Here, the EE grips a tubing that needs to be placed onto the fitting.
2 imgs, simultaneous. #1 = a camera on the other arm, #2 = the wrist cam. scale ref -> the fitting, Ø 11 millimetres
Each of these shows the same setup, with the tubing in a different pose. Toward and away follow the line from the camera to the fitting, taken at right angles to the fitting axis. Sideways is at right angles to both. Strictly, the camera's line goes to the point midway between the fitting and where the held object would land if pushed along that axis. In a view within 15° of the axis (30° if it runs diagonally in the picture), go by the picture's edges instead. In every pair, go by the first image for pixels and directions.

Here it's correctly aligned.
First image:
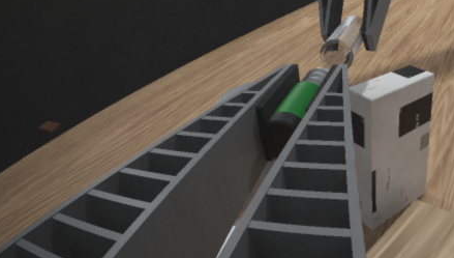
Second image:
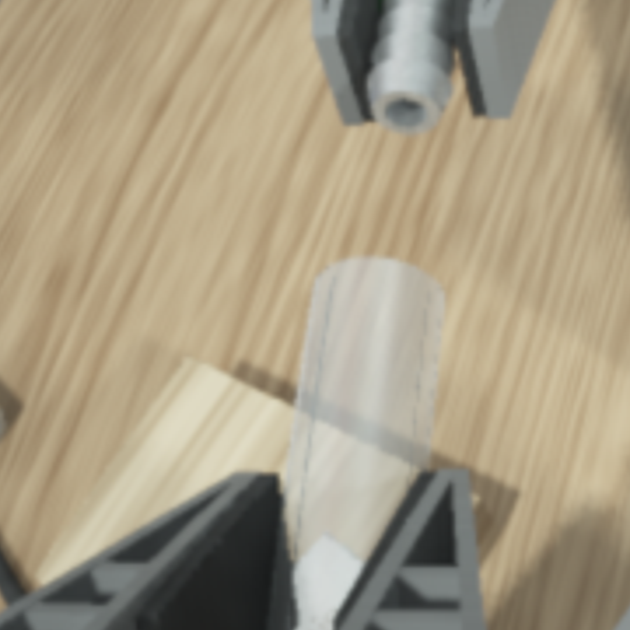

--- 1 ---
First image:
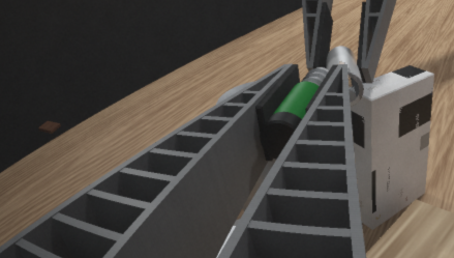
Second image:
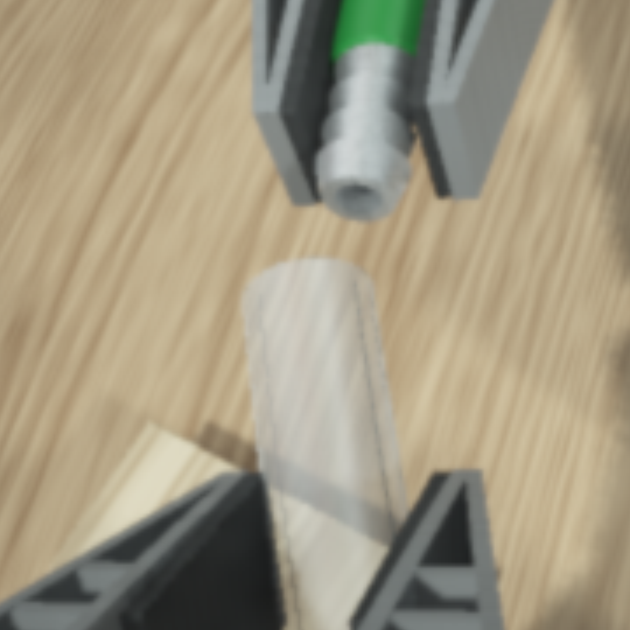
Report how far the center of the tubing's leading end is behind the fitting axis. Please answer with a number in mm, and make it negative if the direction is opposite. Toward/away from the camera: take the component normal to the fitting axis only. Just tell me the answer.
3.0
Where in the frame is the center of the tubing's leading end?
(344, 90)
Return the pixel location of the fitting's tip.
(321, 78)
